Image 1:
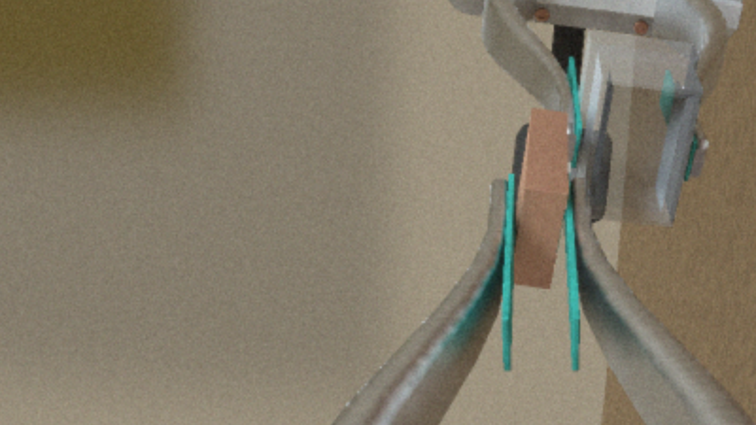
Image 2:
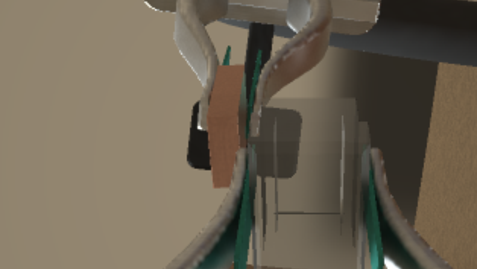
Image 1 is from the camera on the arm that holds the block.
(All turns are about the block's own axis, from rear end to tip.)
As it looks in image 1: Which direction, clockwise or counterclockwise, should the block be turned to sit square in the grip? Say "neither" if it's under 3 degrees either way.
Counterclockwise
